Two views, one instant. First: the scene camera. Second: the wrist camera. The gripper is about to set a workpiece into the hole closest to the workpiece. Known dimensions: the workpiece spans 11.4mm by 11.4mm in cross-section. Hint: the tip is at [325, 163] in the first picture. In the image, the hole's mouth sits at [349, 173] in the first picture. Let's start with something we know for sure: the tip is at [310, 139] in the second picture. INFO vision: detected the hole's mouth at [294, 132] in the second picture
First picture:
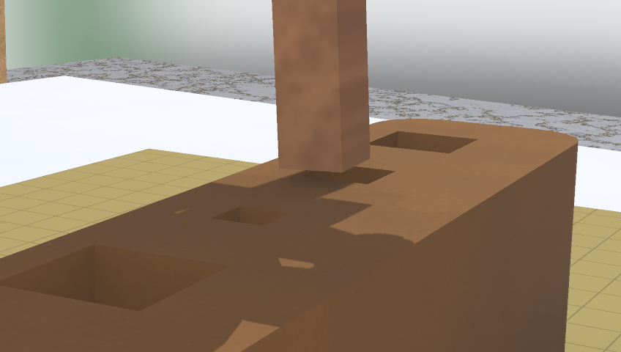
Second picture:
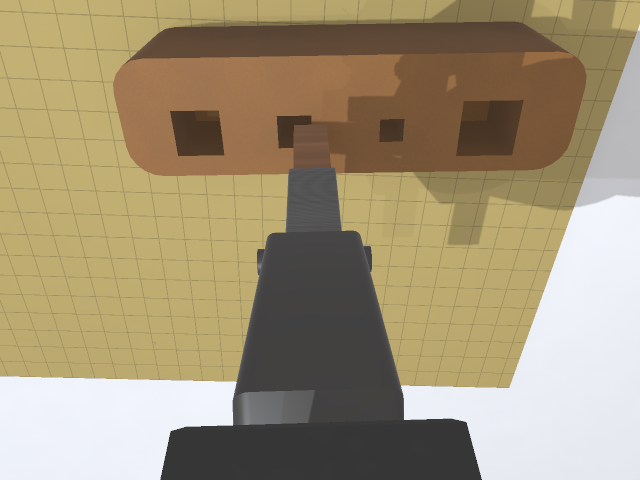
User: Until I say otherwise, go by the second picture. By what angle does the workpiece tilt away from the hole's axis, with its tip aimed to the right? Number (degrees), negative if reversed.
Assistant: -2
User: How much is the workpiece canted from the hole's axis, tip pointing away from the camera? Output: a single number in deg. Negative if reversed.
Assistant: -3
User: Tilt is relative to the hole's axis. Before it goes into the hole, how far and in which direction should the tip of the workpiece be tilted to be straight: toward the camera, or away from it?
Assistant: 3° away from the camera
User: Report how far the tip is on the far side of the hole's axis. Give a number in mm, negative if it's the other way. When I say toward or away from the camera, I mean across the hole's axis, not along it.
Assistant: 1
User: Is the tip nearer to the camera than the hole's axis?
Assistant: No
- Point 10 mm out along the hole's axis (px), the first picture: [350, 115]
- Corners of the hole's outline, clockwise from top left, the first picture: [301, 176], [331, 163], [395, 171], [367, 184]
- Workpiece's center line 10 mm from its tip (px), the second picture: [311, 152]
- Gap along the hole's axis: 3 mm
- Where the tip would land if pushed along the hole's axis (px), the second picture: [310, 136]
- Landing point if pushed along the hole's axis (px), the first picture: [324, 178]
